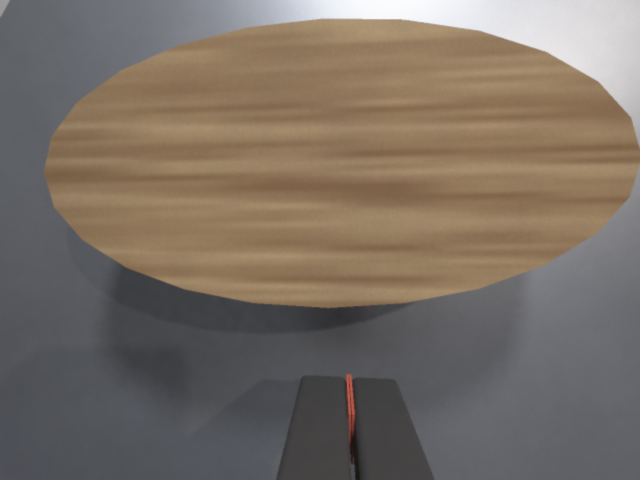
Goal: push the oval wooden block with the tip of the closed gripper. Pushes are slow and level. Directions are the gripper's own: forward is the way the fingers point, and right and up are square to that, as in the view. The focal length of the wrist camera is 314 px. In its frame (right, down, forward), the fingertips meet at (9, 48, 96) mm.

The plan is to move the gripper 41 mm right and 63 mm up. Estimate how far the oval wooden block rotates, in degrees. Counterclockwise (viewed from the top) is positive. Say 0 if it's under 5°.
27

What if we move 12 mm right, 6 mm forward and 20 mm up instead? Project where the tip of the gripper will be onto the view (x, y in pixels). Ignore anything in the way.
(385, 326)
